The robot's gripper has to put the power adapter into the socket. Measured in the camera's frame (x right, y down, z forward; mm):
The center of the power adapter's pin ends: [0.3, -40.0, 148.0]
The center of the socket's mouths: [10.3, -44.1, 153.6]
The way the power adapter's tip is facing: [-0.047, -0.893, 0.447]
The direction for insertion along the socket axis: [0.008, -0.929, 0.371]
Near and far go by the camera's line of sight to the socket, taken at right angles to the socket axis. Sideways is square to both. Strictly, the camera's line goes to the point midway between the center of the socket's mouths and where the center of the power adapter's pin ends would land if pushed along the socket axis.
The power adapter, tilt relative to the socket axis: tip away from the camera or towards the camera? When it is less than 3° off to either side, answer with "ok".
away
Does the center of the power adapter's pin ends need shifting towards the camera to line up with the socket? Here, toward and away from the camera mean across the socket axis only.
no
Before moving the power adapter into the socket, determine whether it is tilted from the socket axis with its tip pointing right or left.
left
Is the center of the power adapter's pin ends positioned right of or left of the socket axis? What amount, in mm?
9.8 mm left
